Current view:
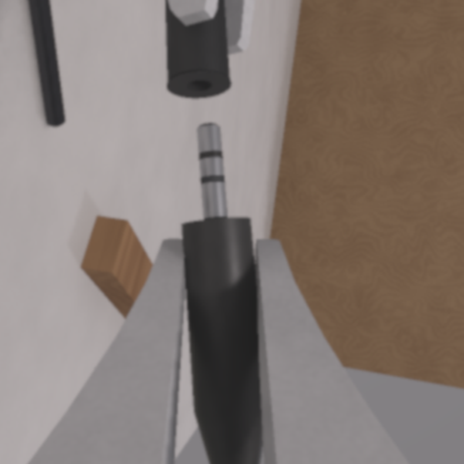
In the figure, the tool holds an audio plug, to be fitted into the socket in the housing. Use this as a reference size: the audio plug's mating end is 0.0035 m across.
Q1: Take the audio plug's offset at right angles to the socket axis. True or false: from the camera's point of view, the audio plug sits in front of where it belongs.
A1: False
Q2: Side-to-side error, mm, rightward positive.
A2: 1.0 mm
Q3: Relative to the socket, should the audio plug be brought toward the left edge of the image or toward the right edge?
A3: It should be brought toward the left edge.
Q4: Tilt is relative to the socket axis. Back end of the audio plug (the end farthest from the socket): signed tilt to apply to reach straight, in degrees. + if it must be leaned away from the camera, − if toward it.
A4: -7°
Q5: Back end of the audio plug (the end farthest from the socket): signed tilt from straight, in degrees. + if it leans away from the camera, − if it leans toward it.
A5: 7°
